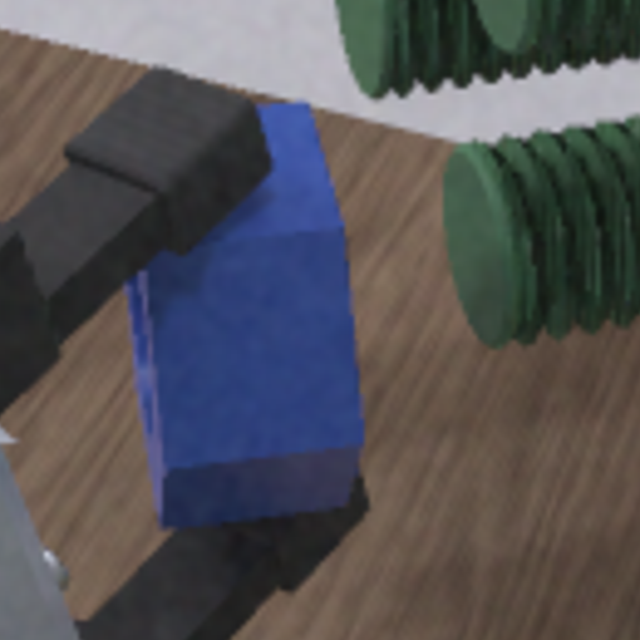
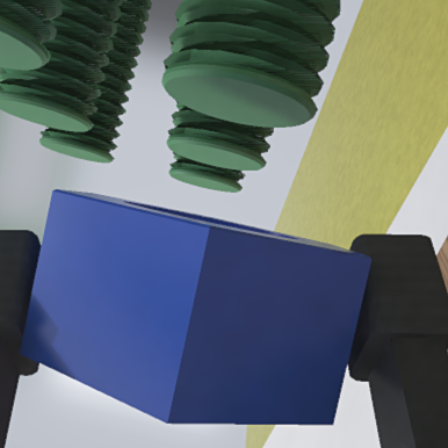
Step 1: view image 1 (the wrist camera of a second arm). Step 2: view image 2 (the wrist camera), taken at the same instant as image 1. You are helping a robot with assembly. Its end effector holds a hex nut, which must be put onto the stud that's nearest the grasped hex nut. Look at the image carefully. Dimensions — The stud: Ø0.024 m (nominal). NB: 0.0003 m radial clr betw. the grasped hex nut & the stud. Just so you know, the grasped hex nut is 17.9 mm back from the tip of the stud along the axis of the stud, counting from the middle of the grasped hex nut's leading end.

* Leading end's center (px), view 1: [328, 305]
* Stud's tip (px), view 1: [472, 247]
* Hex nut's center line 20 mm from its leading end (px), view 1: [143, 327]
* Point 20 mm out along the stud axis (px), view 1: [297, 277]
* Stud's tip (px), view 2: [236, 104]
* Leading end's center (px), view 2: [210, 220]
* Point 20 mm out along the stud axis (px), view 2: [205, 236]
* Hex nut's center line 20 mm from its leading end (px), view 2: [180, 361]
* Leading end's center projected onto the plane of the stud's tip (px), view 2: [240, 94]
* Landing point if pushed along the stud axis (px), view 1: [486, 277]
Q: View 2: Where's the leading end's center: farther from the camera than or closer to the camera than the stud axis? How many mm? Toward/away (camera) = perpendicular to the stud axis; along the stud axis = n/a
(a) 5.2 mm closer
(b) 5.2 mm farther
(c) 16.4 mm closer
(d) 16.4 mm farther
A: a
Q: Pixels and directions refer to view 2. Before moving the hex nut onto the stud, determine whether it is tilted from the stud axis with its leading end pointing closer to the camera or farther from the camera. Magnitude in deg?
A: Closer, 5.7°
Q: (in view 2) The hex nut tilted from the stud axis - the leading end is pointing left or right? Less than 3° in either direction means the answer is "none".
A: none
